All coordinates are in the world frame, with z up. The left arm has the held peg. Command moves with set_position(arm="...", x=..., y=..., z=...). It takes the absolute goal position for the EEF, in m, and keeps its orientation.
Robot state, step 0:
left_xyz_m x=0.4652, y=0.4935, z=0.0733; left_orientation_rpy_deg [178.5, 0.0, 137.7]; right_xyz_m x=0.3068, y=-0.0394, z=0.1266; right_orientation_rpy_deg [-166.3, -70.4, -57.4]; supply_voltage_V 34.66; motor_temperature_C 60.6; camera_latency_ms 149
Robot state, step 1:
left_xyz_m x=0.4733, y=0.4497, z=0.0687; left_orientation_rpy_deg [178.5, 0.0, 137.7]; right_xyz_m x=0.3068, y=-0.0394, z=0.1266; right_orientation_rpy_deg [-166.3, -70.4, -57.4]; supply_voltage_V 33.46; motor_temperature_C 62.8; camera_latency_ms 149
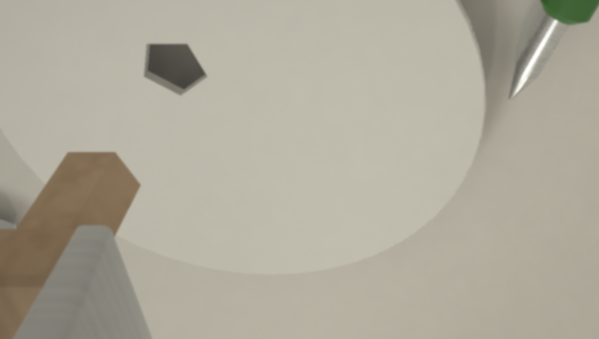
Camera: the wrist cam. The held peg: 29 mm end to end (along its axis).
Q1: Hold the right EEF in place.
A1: set_position(arm="right", x=0.3068, y=-0.0394, z=0.1266)

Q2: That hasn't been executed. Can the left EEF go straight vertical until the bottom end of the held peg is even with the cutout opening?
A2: set_position(arm="left", x=0.4733, y=0.4497, z=0.0336)
